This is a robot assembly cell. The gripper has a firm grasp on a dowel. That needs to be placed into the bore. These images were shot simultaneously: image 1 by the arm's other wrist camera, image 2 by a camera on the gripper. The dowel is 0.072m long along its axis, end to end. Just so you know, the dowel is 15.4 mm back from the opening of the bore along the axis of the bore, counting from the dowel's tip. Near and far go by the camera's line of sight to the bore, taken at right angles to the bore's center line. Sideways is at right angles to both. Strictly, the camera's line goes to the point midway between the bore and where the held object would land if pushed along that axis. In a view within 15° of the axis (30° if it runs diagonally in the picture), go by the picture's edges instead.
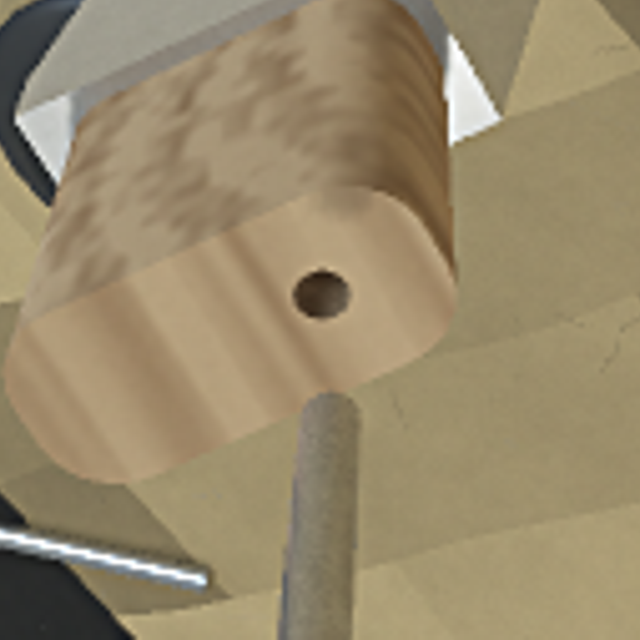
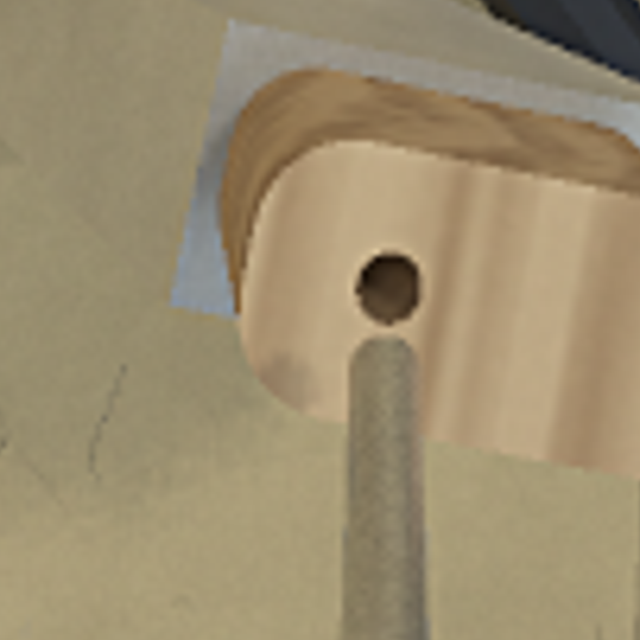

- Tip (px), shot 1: (330,422)
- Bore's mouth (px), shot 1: (322,295)
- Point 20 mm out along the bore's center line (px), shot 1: (309,498)
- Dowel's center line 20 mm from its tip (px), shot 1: (315,620)
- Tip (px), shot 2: (384,370)
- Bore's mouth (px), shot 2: (389,288)
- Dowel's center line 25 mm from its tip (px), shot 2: (385,607)
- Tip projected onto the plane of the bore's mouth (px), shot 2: (357,301)
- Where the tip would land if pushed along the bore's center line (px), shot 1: (338,274)

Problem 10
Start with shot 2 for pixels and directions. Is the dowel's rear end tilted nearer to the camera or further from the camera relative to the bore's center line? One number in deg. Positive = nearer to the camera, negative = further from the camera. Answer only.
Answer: -6

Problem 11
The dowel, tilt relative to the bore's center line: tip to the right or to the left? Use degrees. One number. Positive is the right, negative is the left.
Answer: 11

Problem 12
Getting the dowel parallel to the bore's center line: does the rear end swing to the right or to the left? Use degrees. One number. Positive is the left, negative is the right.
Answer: -11
